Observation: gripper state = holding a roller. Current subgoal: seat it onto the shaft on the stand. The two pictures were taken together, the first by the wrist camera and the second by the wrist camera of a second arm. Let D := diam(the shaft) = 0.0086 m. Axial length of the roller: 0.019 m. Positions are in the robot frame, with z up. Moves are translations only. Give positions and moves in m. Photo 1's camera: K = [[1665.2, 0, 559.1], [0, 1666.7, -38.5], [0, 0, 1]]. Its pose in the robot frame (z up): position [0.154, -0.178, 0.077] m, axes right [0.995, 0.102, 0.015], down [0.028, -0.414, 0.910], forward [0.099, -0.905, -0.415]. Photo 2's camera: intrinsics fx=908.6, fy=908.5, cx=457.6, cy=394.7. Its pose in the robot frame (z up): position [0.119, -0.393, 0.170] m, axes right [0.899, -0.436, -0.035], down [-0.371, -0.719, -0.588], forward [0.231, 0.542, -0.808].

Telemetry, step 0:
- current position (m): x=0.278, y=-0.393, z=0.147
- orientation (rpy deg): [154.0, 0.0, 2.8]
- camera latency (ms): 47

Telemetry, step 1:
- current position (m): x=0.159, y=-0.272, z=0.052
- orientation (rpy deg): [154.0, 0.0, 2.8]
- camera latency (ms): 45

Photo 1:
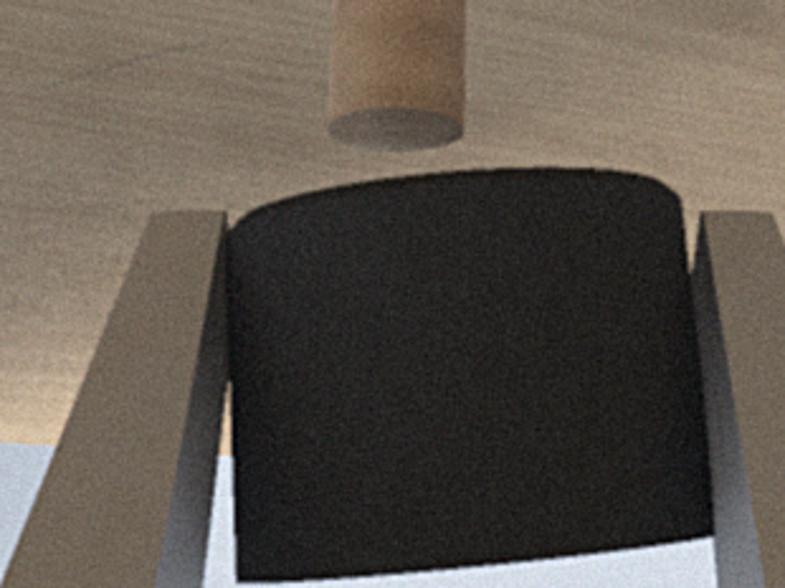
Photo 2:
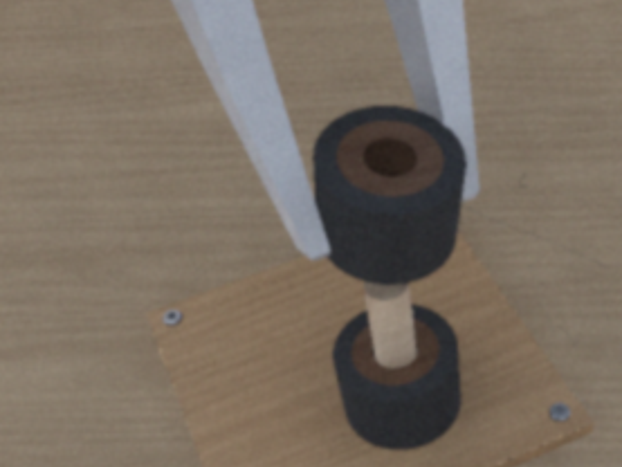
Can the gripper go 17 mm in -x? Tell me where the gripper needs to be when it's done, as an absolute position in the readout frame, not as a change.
x=0.142, y=-0.272, z=0.052
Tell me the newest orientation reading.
[154.0, 0.0, 2.8]
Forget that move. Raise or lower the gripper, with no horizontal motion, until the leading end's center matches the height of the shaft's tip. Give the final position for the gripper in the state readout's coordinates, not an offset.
x=0.159, y=-0.272, z=0.045
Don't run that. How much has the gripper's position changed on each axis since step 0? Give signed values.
x=-0.119, y=0.121, z=-0.095
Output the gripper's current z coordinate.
0.052
